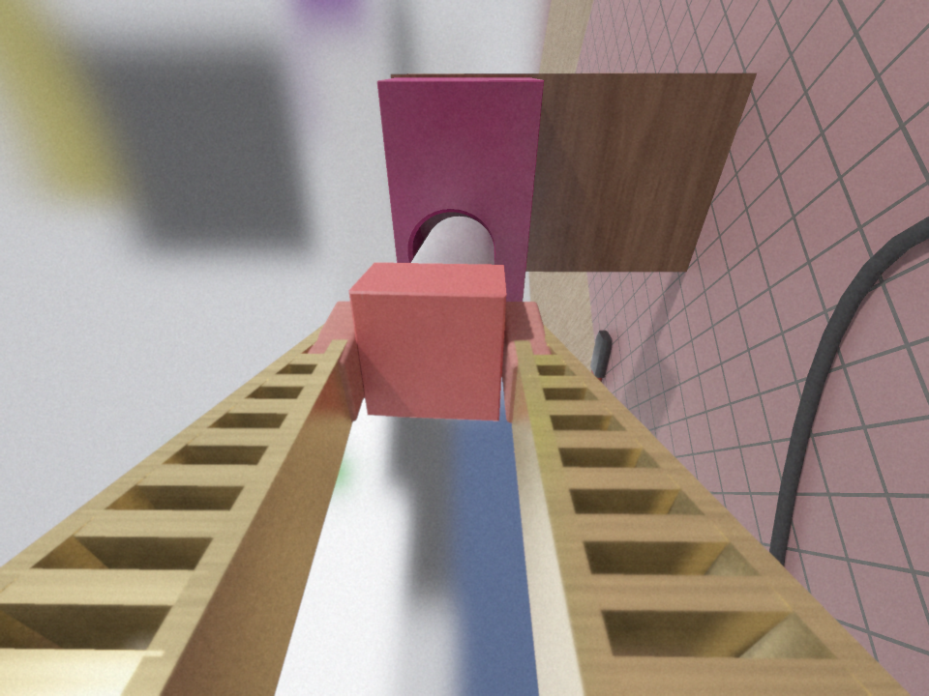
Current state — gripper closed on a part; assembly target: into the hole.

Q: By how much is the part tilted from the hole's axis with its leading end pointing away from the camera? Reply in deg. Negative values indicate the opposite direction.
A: +7
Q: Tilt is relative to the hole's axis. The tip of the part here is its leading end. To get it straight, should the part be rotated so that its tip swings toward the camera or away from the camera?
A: Toward the camera
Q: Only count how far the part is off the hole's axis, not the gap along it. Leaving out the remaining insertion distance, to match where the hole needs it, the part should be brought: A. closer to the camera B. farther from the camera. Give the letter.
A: B
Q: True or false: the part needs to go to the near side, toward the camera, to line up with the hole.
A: False
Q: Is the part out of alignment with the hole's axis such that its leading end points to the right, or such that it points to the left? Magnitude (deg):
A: Right, 3 degrees
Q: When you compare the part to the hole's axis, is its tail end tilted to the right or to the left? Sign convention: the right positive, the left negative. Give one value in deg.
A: -3
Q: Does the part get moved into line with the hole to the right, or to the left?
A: left
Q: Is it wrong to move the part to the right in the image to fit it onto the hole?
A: Yes
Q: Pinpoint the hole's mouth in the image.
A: (451, 253)
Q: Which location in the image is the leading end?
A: (459, 252)
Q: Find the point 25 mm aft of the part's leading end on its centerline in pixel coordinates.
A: (455, 268)
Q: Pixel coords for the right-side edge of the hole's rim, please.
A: (491, 256)
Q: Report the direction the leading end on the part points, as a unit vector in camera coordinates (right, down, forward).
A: [0.06, -0.48, 0.88]
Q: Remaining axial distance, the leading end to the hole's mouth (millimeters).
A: 4.2 mm
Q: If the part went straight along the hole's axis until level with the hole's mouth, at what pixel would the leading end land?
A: (459, 248)
